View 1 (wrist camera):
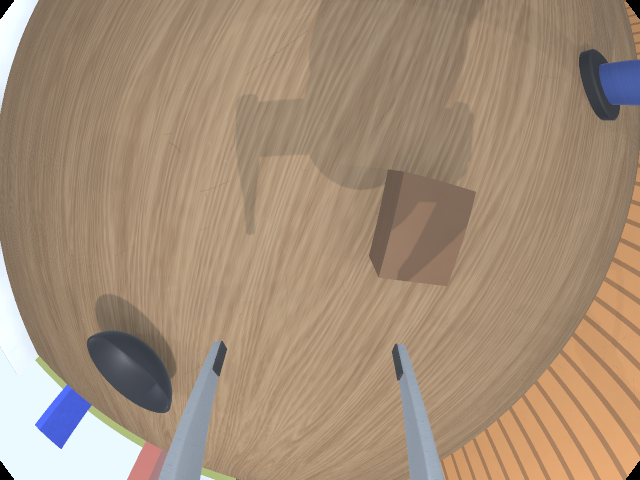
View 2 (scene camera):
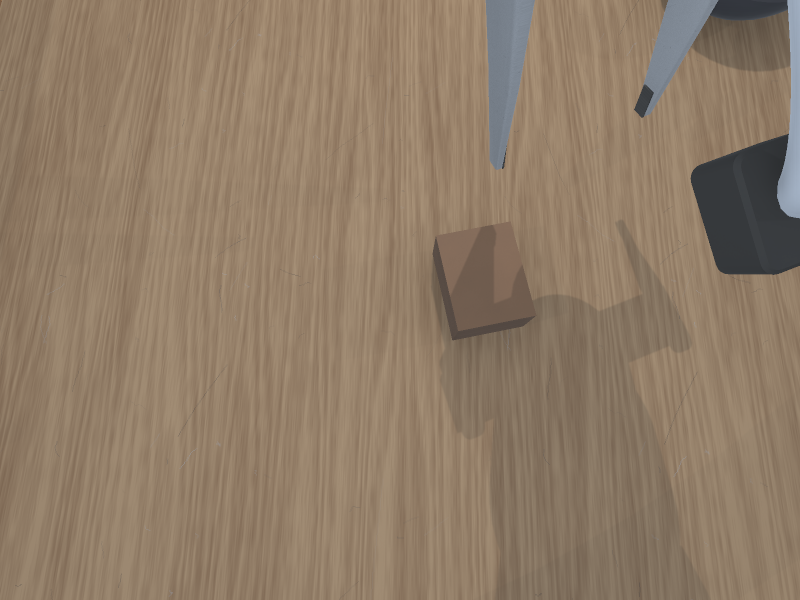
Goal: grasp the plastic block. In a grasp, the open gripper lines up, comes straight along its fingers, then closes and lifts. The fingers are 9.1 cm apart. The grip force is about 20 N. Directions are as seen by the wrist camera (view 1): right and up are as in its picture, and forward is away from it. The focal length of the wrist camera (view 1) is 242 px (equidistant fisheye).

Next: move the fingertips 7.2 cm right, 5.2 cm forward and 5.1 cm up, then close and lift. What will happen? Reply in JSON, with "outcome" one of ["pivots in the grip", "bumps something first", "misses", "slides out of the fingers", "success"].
{"outcome": "success"}

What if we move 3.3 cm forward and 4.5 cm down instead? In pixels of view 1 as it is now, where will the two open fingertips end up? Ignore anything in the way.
(248, 381) and (374, 383)

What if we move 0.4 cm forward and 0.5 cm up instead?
(226, 333) and (392, 336)
